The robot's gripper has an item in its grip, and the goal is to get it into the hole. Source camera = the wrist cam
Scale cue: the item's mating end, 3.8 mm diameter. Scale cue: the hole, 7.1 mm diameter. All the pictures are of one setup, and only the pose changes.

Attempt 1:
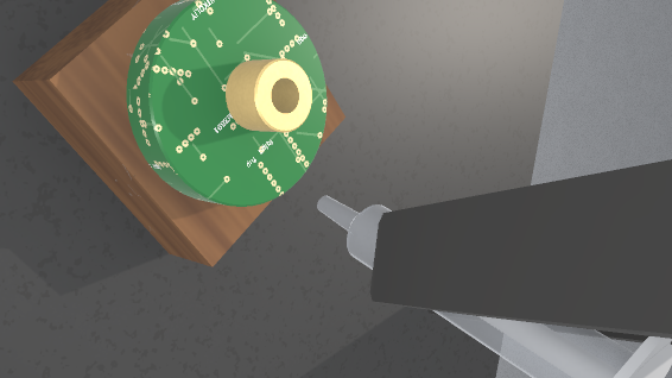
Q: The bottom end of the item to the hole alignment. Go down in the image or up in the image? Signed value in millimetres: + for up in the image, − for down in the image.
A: +19.6
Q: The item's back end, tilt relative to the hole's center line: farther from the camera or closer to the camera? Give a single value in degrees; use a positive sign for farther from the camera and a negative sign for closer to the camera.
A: +2

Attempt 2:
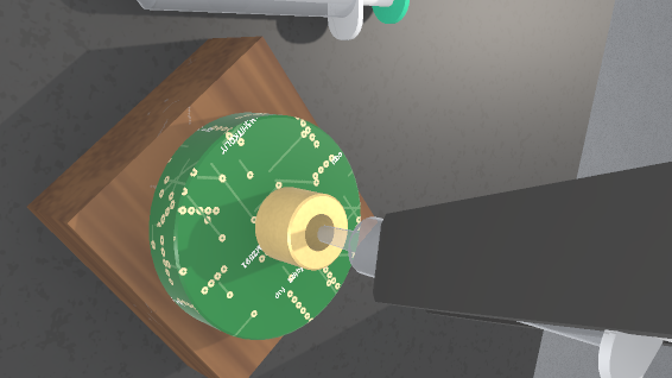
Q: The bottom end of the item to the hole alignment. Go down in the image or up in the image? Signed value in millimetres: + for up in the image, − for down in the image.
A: 0.0
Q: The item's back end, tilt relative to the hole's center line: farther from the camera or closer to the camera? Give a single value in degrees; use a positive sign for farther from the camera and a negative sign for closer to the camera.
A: 0

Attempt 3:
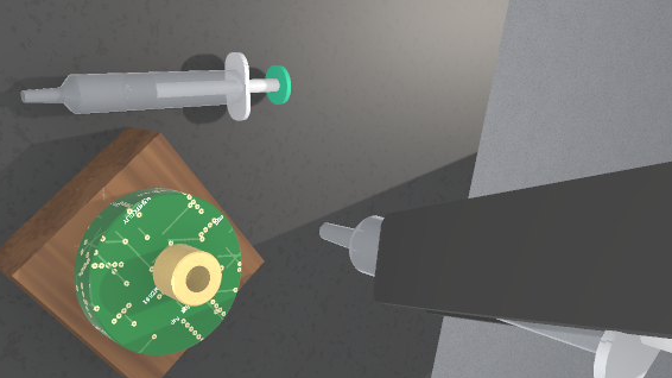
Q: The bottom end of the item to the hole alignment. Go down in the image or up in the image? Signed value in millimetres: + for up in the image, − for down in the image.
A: -19.1
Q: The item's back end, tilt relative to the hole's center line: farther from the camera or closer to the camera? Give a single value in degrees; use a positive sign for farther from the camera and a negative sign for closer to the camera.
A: 0

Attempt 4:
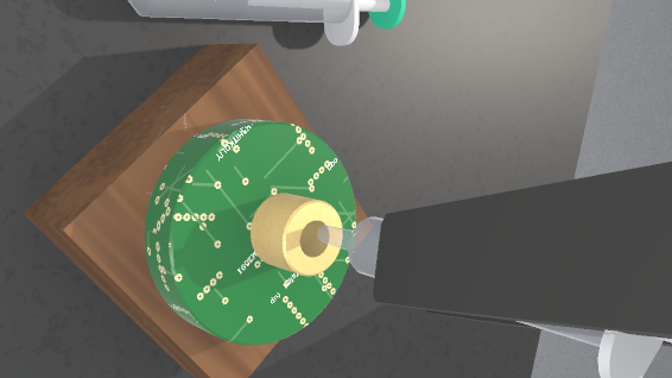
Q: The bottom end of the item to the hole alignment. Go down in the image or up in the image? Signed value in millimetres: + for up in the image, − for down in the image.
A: -1.4
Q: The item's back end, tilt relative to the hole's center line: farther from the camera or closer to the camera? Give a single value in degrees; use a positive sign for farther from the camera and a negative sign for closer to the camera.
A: 0

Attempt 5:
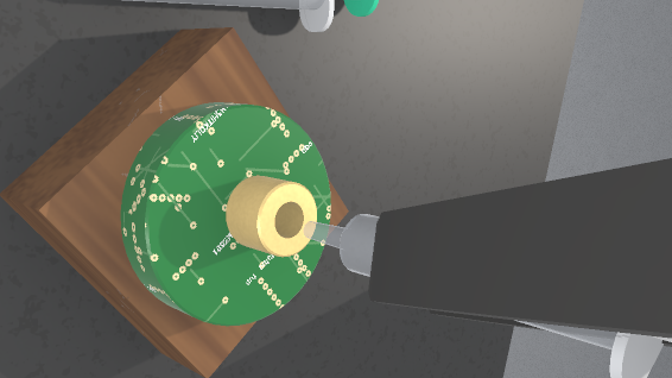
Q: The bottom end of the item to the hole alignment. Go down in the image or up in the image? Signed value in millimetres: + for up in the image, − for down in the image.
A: +0.8
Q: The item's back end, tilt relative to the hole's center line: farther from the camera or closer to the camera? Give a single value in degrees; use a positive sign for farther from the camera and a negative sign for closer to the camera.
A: +4

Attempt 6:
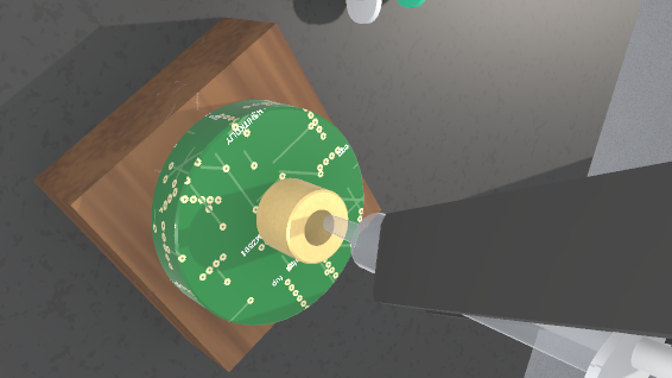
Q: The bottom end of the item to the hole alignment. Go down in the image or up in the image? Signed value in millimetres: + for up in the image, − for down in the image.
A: -1.6
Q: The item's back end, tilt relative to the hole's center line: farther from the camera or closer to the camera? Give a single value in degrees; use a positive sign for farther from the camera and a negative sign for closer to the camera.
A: -1

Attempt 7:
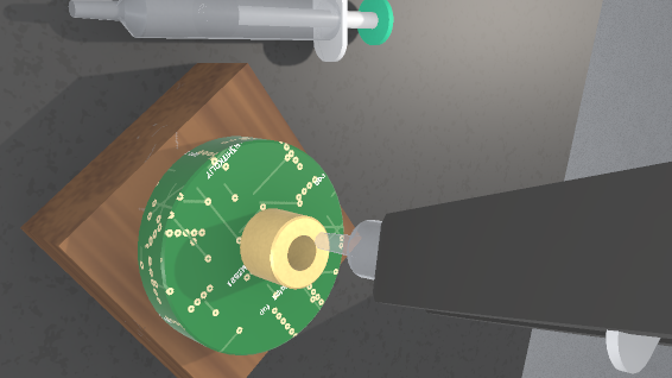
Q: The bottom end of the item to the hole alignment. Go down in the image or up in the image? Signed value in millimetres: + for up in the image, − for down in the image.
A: -3.3
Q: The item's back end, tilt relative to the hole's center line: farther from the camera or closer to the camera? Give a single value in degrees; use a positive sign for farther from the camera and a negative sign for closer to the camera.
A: 0

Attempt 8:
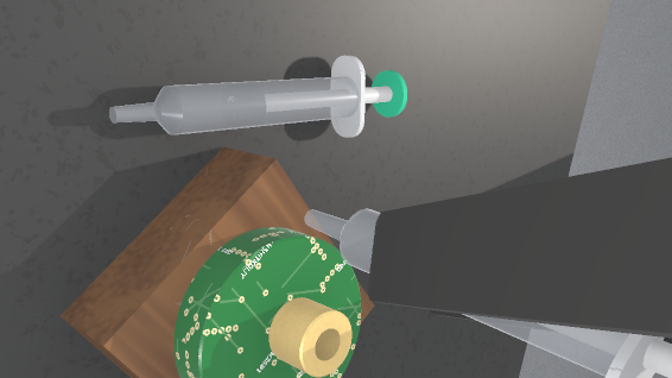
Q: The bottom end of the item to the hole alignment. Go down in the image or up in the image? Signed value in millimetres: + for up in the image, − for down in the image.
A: -21.6
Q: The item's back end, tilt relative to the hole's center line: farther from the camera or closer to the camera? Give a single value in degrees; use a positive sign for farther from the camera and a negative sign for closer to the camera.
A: +5
